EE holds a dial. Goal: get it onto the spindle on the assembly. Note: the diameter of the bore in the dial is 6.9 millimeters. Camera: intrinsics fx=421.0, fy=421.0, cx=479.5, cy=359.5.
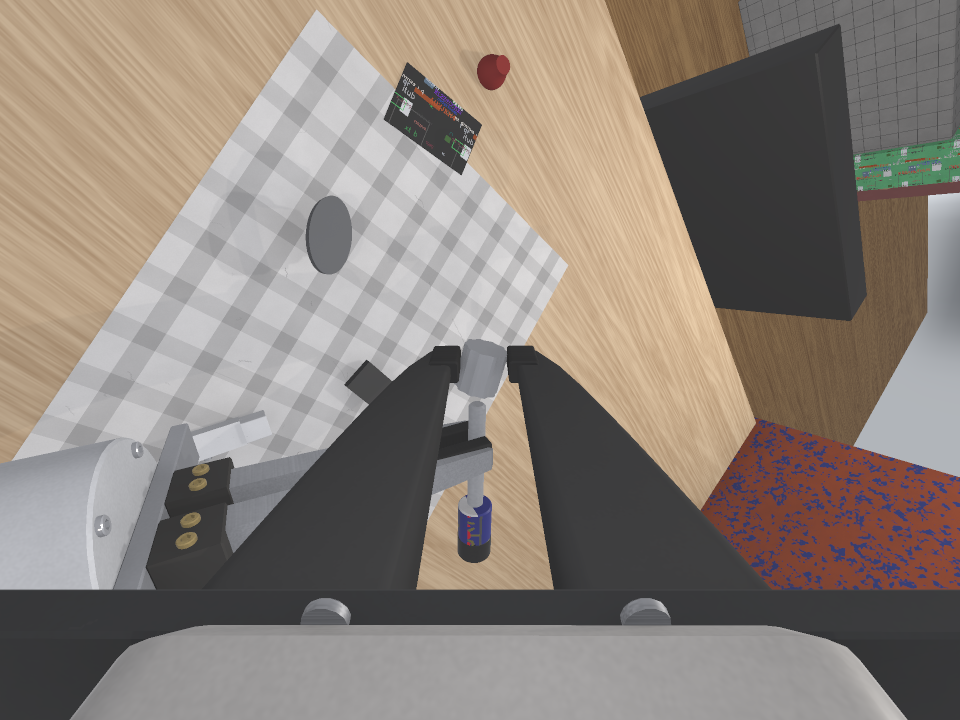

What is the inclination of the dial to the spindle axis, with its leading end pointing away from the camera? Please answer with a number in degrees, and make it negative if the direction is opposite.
-1
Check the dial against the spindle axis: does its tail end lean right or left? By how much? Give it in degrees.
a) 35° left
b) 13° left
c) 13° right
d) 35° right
c
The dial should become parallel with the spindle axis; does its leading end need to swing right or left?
right
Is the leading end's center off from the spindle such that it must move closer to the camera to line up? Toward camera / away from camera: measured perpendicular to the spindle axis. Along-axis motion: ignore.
no
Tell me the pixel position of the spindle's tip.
[477, 403]
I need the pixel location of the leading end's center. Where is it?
[475, 387]
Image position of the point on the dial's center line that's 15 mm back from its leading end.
[486, 348]
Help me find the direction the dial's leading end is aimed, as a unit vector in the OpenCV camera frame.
[-0.26, 0.90, 0.36]
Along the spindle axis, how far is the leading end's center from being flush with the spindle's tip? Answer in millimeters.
10.1 mm
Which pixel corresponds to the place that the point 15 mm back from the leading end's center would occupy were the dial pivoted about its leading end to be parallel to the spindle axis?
[476, 347]
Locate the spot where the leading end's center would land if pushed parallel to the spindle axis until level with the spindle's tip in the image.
[474, 412]
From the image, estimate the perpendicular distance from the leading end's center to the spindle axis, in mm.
6.8 mm
